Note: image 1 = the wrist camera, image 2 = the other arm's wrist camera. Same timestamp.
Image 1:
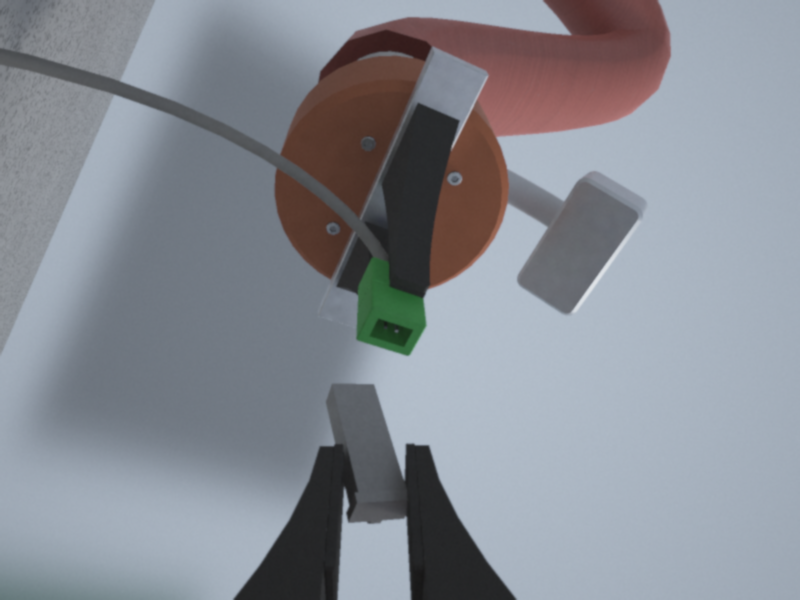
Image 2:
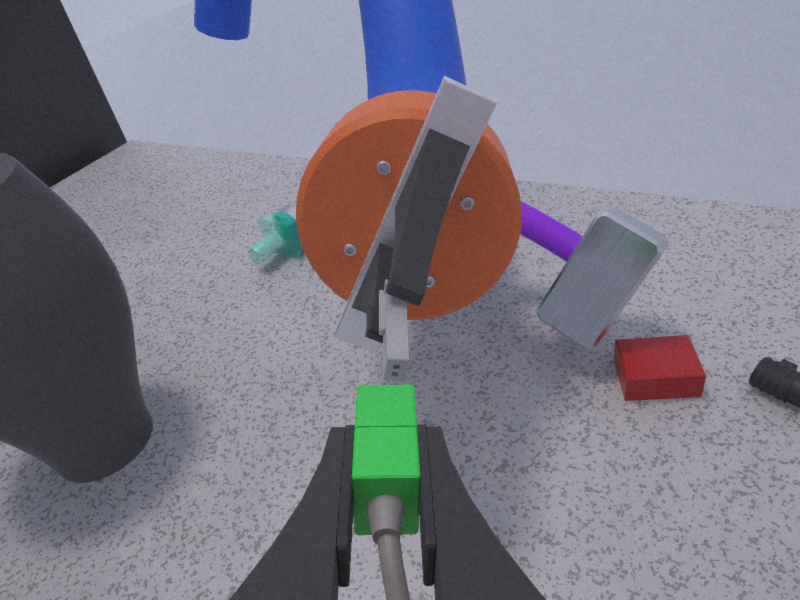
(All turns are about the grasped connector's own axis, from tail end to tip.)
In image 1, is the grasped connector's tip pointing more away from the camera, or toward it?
away
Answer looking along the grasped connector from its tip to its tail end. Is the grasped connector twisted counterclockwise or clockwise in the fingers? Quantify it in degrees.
16° counterclockwise
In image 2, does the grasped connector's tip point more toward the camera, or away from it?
toward
